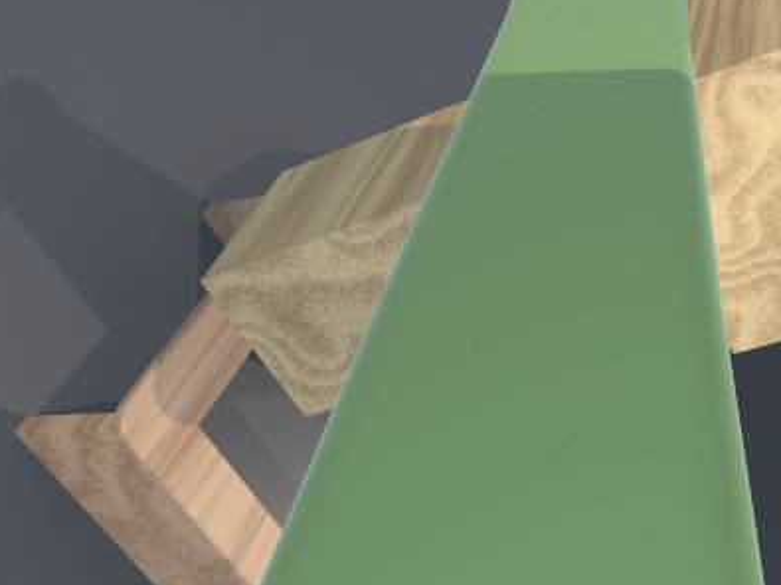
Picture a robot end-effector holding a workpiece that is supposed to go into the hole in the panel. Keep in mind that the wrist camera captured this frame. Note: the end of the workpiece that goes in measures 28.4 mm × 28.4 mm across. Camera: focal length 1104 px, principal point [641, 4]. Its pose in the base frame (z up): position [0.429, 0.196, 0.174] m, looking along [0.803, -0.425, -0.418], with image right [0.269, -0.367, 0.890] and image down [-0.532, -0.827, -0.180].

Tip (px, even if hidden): [287, 290]
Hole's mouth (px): [299, 410]
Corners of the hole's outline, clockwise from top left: [300, 283], [380, 397], [297, 544], [200, 425]
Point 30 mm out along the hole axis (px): [438, 405]
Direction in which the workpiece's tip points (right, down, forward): [-0.88, 0.35, 0.31]
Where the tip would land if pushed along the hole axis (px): [235, 295]
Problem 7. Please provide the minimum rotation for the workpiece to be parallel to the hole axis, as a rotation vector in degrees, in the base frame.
[6, -10, 0]
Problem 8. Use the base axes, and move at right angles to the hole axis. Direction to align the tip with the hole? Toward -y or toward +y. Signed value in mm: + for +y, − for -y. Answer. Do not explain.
-24.7
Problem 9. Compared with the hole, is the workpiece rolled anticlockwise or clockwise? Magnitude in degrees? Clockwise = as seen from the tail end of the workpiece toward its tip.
Clockwise, 4 deg
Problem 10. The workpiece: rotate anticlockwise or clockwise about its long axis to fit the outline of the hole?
Anticlockwise
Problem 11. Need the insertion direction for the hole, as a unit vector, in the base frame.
[0.00, 0.00, -1.00]
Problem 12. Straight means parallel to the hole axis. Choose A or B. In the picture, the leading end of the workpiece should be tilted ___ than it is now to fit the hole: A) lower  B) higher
B
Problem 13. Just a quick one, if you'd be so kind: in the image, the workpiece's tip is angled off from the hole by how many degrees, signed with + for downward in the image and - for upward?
+11°
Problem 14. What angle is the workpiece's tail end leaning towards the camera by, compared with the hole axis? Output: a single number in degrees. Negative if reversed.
-3
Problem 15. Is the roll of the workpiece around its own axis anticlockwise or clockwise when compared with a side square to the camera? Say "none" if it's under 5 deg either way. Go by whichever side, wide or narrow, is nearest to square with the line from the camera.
Anticlockwise
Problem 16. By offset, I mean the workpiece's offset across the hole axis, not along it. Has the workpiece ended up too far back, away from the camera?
No
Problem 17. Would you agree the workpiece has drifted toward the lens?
Yes
